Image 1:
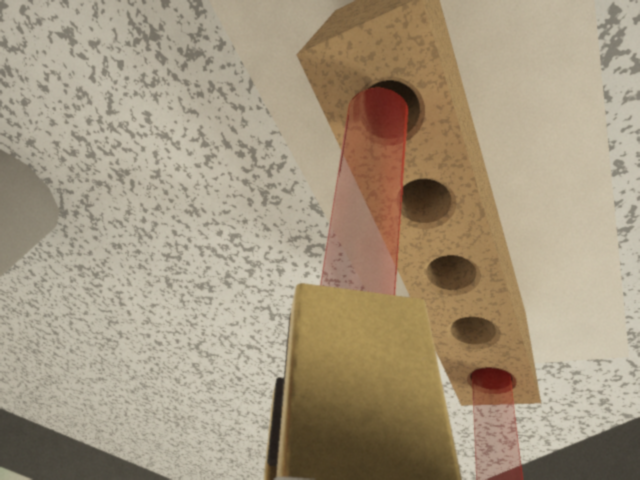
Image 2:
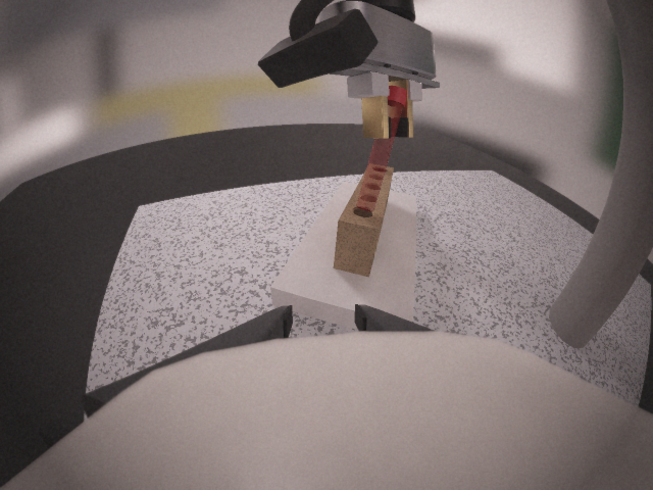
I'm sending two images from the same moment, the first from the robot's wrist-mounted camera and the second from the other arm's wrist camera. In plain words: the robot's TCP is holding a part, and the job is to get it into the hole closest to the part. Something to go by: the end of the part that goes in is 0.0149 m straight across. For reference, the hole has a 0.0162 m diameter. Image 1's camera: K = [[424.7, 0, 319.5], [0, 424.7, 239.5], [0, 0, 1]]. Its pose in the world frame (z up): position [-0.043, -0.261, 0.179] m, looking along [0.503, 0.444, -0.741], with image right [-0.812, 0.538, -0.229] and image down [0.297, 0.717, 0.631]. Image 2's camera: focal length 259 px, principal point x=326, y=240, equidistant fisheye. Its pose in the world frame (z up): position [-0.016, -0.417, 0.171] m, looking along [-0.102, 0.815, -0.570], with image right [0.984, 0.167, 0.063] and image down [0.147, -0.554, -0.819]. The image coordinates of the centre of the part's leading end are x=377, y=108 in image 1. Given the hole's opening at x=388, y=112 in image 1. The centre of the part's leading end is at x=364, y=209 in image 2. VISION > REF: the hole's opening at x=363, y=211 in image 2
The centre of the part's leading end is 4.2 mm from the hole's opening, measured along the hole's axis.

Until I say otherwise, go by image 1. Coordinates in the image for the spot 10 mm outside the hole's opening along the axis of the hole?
x=383, y=129
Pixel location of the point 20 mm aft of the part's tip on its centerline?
x=370, y=172
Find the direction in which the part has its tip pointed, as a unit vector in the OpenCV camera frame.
[0.15, -0.87, 0.47]
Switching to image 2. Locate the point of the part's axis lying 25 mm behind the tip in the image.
x=373, y=179
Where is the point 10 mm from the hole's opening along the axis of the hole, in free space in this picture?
x=365, y=200
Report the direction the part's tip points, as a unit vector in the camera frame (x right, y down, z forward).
[-0.26, 0.93, 0.27]
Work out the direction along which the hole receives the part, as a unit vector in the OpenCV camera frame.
[-0.06, 0.82, 0.57]
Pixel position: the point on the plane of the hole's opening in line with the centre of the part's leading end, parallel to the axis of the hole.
x=363, y=213
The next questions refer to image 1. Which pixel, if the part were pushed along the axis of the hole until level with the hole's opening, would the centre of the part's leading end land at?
x=380, y=102
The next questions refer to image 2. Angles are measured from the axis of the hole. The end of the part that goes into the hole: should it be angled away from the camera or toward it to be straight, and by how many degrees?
Away from the camera, 20°
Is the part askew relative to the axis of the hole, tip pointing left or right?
Left
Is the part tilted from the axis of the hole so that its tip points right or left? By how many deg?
8 deg left
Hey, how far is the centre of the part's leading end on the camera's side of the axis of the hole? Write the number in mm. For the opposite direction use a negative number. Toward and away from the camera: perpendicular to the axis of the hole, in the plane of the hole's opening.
3.5
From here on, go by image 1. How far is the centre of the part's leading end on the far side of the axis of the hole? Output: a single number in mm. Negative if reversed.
-2.2
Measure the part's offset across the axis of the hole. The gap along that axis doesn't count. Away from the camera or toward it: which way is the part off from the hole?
toward
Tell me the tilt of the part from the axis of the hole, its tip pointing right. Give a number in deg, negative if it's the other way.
-7
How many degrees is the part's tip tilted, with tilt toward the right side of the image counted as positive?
-7°
